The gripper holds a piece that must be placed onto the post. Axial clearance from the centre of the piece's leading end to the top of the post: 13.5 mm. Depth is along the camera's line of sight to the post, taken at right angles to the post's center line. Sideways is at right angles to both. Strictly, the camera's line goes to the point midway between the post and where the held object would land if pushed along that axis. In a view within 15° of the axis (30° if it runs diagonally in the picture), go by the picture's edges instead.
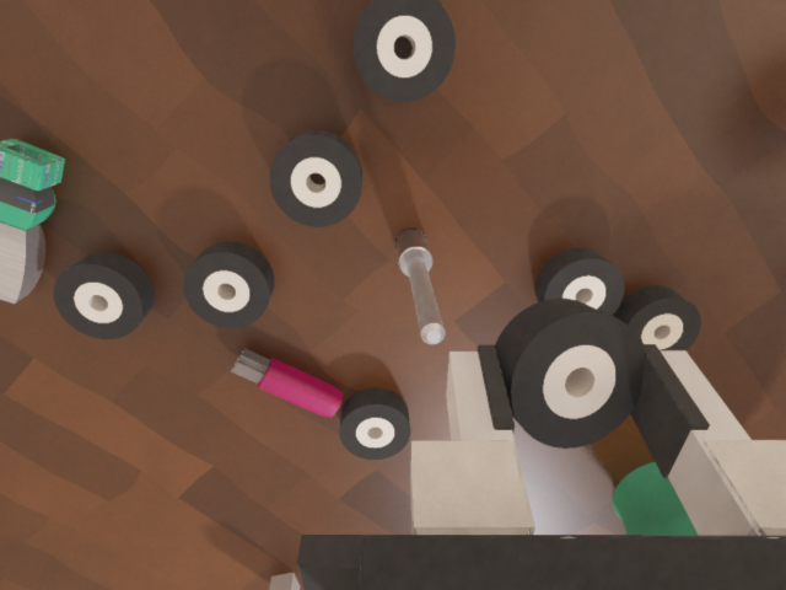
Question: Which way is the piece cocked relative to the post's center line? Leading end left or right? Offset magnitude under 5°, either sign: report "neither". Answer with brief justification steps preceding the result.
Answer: Leading end at [551, 361]
10 mm back along its center line: [569, 374]
If it were straight, that would be at [563, 381]
The difference has a component of 7.9 px right
At about 3.81 px/mm, that's 7.9 / 3.81 = 2.1 mm
Its back end leans asin(2.1 / 10) = 12° that way, so its leading end points left
Answer: left

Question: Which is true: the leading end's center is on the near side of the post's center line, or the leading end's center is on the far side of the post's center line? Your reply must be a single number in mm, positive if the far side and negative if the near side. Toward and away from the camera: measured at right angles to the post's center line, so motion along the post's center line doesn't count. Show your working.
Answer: Leading end at [551, 361], post at [433, 336]
Gap along the axis ≈ 13.5 mm
Pushed straight on, it lands at [536, 337]
Its miss has a component of 39.2 px to the far side
Scale that way ≈ 2.71 px/mm
Offset = 39.2 / 2.71 = 14.5 mm
Answer: 14.5

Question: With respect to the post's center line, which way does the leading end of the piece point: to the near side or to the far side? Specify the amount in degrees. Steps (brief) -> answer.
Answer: Leading end at [551, 361]
10 mm back along its center line: [569, 374]
If it were straight, that would be at [563, 381]
The difference has a component of 3.6 px to the near side
At about 2.92 px/mm, that's 3.6 / 2.92 = 1.2 mm
Its back end leans asin(1.2 / 10) = 7° that way, so its leading end points to the far side
Answer: 7° to the far side

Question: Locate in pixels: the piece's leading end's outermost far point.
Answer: [572, 412]

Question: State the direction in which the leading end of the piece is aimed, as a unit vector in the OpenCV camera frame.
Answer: [-0.18, -0.24, 0.95]

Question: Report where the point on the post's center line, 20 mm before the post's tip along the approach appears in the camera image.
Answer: [442, 374]
